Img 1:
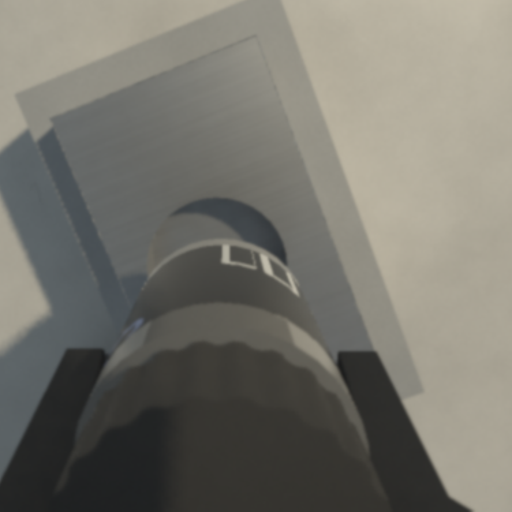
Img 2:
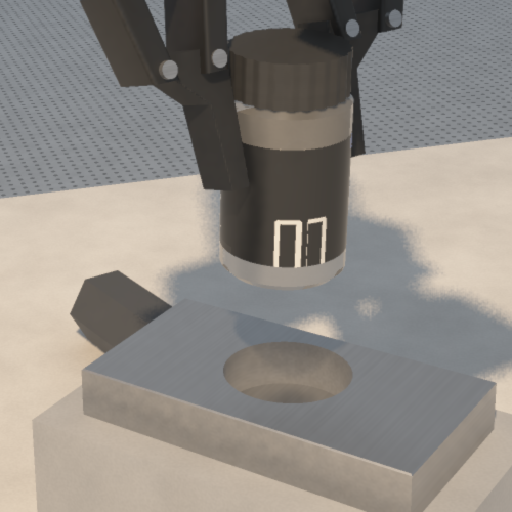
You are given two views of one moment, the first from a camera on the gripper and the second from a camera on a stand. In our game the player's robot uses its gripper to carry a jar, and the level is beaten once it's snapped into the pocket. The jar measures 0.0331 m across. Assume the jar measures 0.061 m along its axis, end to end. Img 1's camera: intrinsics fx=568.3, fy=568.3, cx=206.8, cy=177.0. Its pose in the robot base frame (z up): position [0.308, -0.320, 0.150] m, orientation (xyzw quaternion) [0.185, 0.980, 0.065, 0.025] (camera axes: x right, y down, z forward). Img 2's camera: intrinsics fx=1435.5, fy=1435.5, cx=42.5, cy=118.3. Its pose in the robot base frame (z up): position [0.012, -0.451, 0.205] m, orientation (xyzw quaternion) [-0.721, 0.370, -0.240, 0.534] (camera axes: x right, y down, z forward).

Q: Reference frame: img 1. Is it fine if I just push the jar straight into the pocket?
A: No. Tilt the jar's back end 2 degrees away from the camera, pivoting on its leading end. Move the jar 1.1 mm left and 1.3 mm towards the camera. Then guide it straight in.
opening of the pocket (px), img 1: (216, 266)
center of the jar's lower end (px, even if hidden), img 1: (221, 320)
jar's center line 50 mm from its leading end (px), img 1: (219, 485)
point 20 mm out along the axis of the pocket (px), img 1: (216, 294)
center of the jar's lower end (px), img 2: (281, 265)
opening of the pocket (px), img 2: (287, 371)
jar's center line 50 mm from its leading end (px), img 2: (287, 87)
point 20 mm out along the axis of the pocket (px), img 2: (287, 304)
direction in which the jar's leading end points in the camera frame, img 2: [0.03, 0.94, 0.34]
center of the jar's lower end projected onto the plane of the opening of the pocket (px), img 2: (281, 370)
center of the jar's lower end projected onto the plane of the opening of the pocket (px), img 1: (221, 271)
